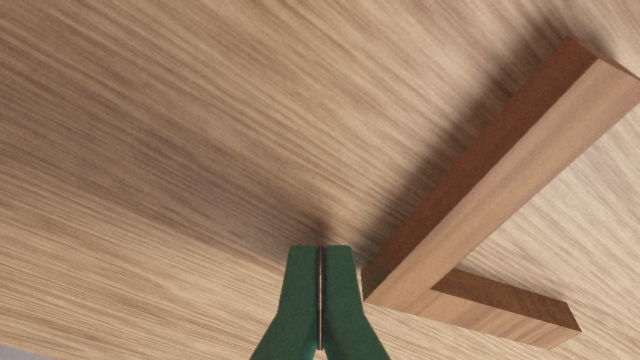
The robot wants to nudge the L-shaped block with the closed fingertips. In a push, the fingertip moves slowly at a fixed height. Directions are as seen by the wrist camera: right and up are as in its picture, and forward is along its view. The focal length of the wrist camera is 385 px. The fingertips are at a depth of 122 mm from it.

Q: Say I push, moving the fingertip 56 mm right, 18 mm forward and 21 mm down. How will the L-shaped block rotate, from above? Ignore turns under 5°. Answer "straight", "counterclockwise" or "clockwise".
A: counterclockwise

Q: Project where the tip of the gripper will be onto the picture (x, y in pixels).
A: (475, 314)

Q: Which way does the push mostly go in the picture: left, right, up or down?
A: right
